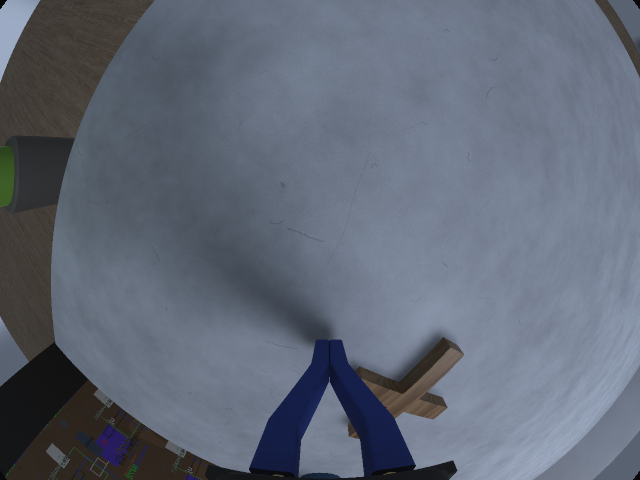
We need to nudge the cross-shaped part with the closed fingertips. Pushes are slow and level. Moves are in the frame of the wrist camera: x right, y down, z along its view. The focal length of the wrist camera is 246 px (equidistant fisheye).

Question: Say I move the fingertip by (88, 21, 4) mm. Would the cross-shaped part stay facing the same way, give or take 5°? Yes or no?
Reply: No

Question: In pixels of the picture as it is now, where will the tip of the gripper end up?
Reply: (449, 363)

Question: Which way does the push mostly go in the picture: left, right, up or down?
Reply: right

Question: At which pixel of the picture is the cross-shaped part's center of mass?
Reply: (401, 397)
